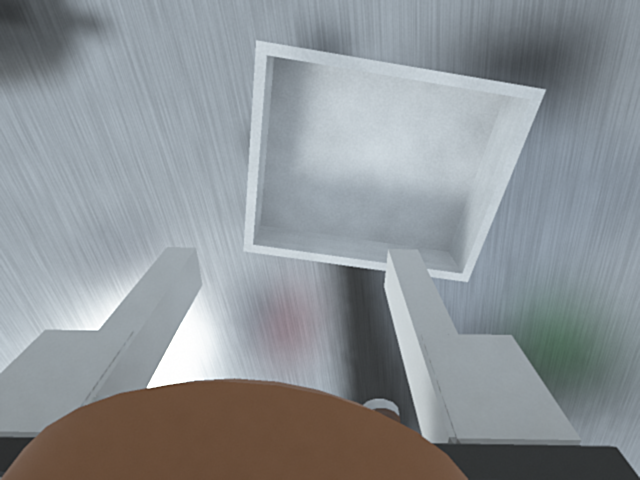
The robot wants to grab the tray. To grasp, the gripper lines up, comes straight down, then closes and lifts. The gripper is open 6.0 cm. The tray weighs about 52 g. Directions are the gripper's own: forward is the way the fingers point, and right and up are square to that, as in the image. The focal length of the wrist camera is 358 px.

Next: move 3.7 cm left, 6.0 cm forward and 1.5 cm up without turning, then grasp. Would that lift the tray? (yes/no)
yes
